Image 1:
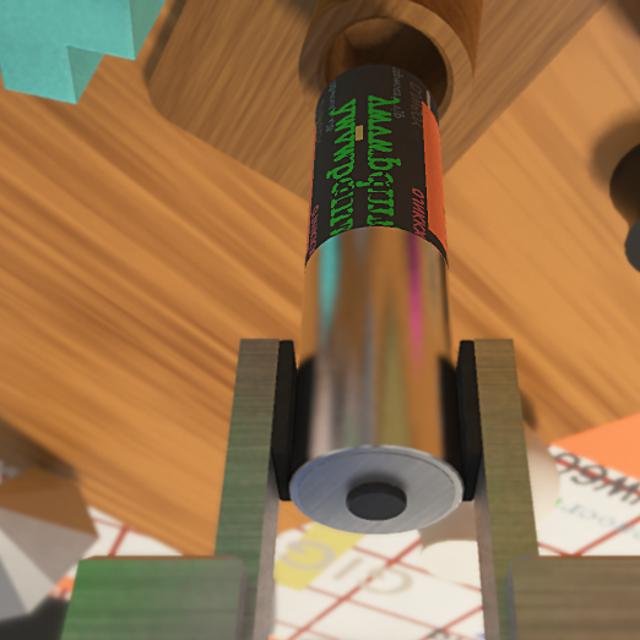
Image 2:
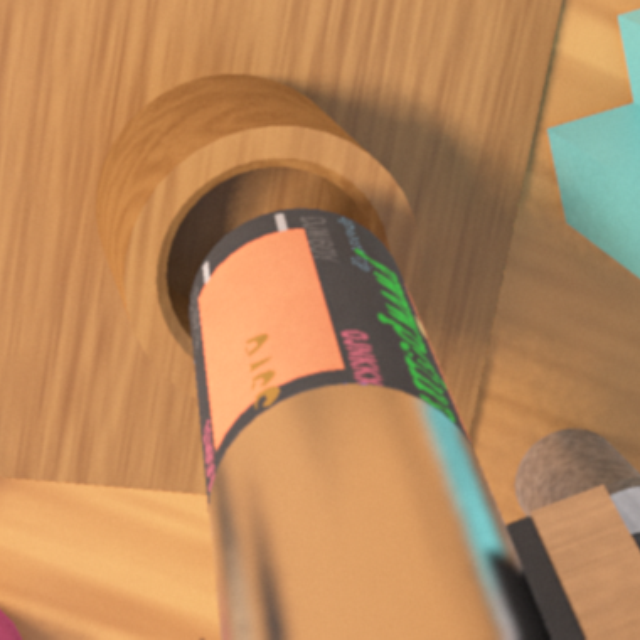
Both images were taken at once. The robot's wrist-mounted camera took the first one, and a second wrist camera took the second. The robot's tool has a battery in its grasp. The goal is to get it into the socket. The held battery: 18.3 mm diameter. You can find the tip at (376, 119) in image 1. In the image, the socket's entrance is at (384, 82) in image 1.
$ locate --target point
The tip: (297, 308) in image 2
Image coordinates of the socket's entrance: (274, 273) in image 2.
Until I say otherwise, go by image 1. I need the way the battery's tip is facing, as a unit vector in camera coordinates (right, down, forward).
[0.00, -0.82, 0.57]

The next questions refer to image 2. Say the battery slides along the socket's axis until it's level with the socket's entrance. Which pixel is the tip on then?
(274, 273)

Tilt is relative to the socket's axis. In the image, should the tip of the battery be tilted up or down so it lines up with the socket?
down

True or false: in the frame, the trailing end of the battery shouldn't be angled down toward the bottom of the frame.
True

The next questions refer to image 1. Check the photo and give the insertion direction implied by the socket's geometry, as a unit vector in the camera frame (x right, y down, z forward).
[0.14, -0.82, 0.56]

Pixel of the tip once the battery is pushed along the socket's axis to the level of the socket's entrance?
(384, 82)

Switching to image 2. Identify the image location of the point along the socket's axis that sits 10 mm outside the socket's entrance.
(298, 310)

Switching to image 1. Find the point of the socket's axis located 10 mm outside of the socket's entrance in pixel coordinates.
(375, 122)

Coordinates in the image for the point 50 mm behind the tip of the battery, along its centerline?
(376, 383)

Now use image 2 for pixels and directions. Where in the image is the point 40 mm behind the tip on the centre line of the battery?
(360, 561)

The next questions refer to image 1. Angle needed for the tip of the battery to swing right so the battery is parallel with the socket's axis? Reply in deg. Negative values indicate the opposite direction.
7.7

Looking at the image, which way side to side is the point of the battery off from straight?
Left
